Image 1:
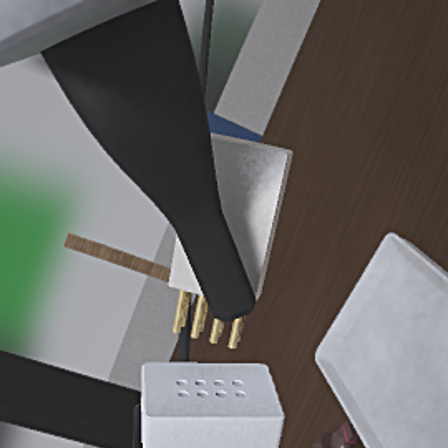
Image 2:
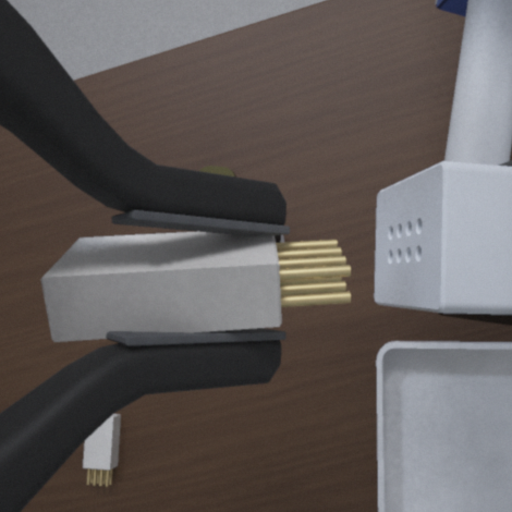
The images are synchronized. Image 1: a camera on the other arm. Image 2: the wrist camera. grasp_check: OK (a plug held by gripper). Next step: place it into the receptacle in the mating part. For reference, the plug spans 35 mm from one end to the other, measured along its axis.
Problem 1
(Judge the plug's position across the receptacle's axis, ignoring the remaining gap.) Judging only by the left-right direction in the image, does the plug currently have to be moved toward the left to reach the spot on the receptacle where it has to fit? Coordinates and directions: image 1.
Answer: No
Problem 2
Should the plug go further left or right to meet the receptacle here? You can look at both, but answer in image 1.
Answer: right
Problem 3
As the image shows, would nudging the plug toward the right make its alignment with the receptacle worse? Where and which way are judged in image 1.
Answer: No
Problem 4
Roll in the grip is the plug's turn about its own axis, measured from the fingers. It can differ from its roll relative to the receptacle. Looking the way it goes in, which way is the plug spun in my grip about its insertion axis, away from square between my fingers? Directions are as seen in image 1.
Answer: Clockwise
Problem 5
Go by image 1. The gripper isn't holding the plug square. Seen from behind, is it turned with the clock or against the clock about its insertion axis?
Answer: It's turned with the clock.
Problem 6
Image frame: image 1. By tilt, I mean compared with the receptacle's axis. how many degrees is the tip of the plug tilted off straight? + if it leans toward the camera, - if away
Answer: +6°
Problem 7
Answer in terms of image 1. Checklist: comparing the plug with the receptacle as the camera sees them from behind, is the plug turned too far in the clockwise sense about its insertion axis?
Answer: Yes
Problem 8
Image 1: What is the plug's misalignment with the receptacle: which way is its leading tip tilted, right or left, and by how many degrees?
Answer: Left, 6 degrees
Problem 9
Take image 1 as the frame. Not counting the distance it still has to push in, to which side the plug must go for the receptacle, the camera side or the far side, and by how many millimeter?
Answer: To the camera side, 3.8 mm.
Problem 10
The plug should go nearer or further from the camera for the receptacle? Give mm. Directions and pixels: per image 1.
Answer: Nearer, 3.8 mm.
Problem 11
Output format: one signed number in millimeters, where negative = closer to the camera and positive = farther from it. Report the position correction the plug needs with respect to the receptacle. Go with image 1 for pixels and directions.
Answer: -3.8
